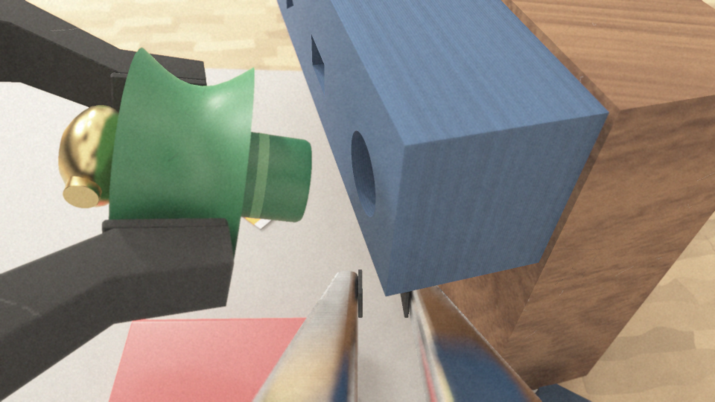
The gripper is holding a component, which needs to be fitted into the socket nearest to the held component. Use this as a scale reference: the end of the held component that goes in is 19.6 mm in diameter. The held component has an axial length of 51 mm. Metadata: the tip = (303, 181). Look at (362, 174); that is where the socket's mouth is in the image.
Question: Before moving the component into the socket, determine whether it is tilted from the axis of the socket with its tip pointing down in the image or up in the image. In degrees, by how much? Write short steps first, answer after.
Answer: Tip at (303, 181)
50 mm back along its center line: (69, 152)
If it were straight, that would be at (75, 220)
The difference has a component of 67.1 px up in the image
At about 4.72 px/mm, that's 67.1 / 4.72 = 14.2 mm
Its tail end leans asin(14.2 / 50) = 16° that way, so its tip points down in the image
So: 16 degrees down
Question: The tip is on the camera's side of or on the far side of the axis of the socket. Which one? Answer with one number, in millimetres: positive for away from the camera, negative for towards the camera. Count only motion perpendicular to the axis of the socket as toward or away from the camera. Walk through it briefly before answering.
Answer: Tip at (303, 181), socket at (362, 174)
Gap along the axis ≈ 13.9 mm
Pushed straight in, it lands at (360, 171)
Its miss has a component of 1.6 px away from the camera
Scale that way ≈ 0.94 px/mm
Offset = 1.6 / 0.94 = 1.7 mm
So: 1.7
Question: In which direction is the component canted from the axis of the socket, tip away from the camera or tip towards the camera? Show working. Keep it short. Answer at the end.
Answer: If it were straight, the component would be seen about 83° from end-on
It's seen about 81° from end-on
Its tail end leans 83 - 81 = 2° towards the camera, so its tip points away from the camera
So: away
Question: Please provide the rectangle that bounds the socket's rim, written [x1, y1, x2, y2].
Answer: [351, 130, 375, 216]
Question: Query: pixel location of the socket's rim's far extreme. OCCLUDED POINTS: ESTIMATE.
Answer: (353, 175)
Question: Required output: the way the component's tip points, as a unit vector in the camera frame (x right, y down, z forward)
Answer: [0.96, 0.11, 0.27]
